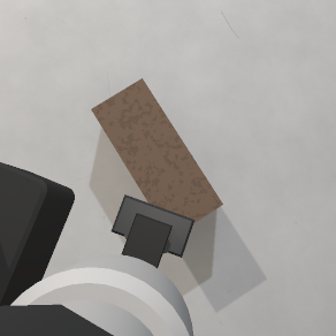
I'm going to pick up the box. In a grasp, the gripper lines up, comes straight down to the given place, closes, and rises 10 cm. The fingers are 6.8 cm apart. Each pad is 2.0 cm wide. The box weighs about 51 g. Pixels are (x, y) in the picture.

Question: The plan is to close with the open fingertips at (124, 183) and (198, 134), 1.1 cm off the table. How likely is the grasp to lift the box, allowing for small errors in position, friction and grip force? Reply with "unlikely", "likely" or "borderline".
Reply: likely
